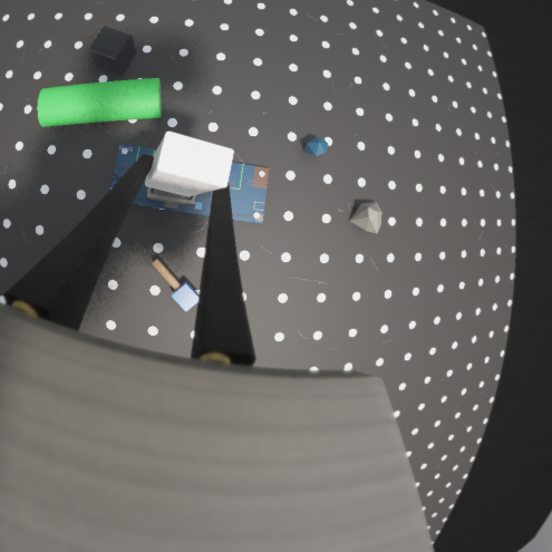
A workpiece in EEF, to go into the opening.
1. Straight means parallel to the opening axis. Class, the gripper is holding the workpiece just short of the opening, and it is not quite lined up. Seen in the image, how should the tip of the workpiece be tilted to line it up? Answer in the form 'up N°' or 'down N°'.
down 3°
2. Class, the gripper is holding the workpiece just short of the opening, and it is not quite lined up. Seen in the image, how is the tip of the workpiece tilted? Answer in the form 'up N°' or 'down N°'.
up 3°
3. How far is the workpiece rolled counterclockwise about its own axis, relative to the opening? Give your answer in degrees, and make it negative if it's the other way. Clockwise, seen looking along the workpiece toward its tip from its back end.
-3
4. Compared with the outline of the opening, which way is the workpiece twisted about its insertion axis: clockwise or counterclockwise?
It's twisted clockwise.
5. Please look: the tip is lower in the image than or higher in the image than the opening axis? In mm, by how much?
0.9 mm lower
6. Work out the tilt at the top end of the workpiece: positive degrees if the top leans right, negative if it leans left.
+12°
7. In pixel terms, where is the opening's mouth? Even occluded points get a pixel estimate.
(173, 185)
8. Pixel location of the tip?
(170, 178)
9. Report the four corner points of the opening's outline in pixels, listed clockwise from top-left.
(154, 169), (196, 176), (192, 200), (150, 193)
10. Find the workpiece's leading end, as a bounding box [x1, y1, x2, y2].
[144, 160, 195, 197]
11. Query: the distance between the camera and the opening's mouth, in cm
21.7 cm
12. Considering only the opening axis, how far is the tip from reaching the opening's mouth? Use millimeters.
Unclear from nearly end-on: about 17 to 40 mm. A look from the side would settle it.
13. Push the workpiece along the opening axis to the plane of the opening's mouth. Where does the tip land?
(173, 186)
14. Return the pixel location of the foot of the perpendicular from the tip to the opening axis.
(170, 177)
